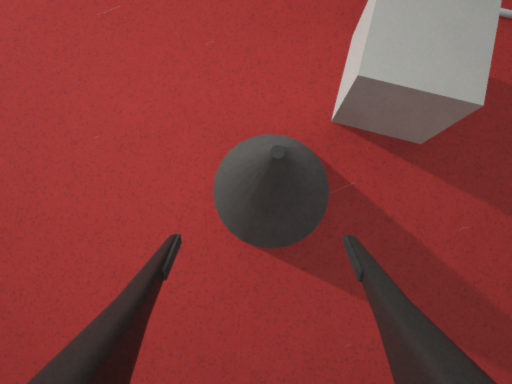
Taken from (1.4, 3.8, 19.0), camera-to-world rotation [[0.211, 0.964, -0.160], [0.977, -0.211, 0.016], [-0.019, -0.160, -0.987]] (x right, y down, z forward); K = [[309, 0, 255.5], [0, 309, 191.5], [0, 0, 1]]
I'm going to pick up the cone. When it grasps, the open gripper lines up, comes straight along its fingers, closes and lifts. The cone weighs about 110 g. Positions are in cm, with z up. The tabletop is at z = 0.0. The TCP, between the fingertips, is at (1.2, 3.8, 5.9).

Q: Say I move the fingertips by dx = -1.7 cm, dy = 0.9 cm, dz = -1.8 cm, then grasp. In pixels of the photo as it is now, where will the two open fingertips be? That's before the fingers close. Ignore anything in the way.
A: (202, 200) and (342, 200)

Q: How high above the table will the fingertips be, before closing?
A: 4.1 cm

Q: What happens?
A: It slips out of the fingers as they lift.

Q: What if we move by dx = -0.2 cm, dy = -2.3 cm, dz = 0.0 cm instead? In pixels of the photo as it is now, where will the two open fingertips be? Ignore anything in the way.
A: (126, 245) and (287, 246)

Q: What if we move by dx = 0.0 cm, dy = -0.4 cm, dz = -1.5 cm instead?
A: (180, 240) and (325, 240)
